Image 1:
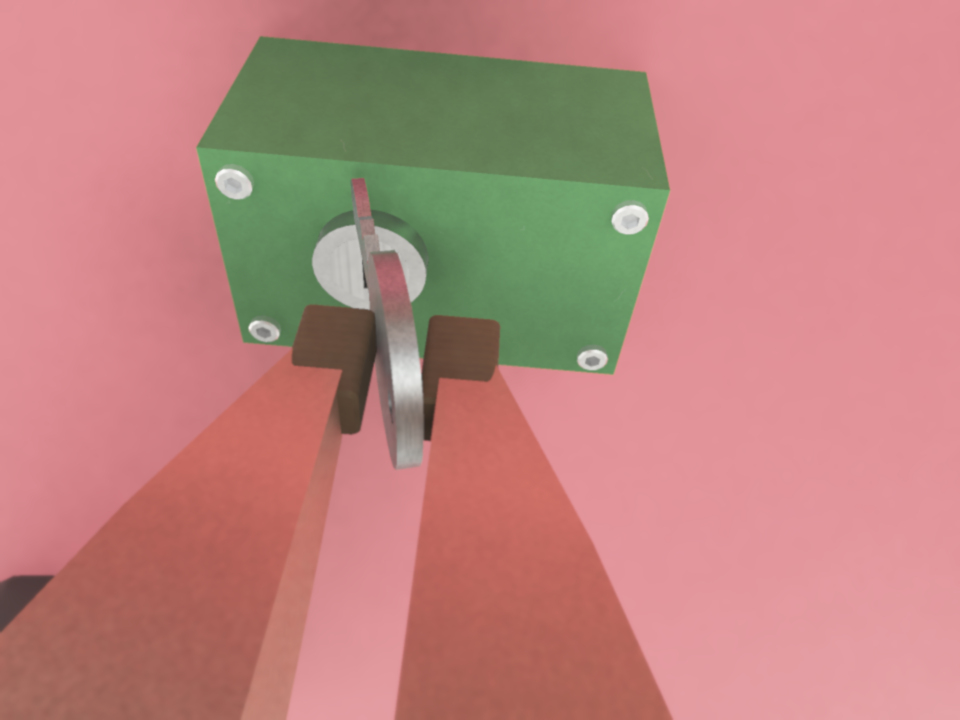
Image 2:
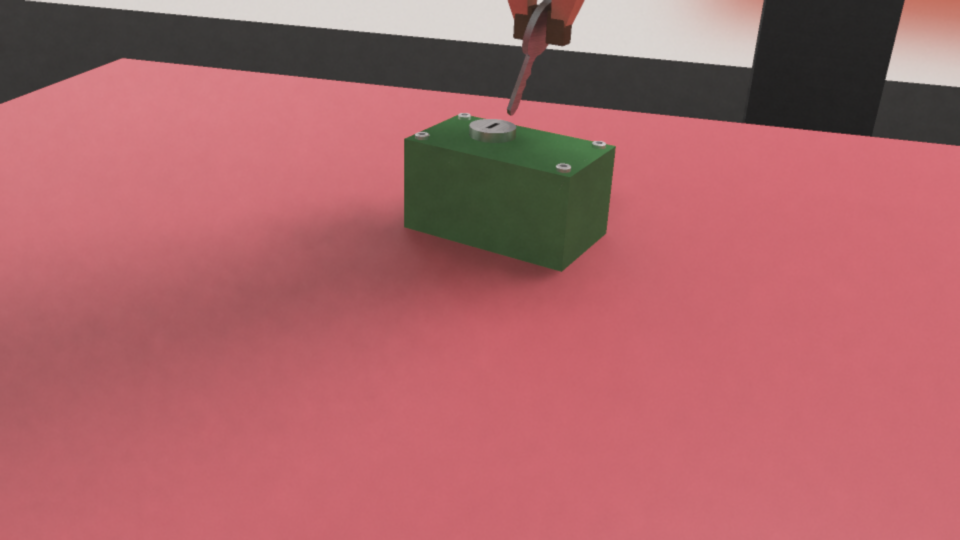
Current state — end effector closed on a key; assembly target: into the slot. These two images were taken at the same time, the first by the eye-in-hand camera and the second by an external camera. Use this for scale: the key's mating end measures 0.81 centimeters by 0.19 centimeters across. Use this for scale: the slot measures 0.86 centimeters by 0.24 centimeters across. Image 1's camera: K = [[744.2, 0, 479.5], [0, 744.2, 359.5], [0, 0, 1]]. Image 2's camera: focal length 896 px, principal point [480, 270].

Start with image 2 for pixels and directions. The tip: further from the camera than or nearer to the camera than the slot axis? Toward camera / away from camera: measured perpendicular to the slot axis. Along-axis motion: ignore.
further

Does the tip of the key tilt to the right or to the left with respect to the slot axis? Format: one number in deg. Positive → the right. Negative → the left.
-16.1

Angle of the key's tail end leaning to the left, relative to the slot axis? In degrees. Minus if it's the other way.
-16.1

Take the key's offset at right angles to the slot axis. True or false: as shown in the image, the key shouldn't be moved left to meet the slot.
False

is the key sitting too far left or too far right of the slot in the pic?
too far right
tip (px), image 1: [356, 187]
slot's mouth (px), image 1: [369, 270]
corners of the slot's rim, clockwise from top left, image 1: [361, 251], [375, 252], [376, 289], [363, 288]
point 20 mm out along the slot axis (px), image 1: [349, 353]
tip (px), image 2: [510, 114]
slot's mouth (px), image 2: [492, 125]
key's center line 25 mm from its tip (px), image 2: [529, 61]
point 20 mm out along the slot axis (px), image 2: [495, 79]
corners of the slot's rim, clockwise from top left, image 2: [485, 127], [495, 122], [500, 123], [490, 128]
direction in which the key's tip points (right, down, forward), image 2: [-0.31, 0.82, 0.49]
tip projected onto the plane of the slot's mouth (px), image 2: [510, 115]
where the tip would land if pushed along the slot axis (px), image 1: [357, 185]

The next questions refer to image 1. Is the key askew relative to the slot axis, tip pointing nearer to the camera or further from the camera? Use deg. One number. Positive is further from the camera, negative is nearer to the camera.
8.4

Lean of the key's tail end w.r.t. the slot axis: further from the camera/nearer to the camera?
nearer
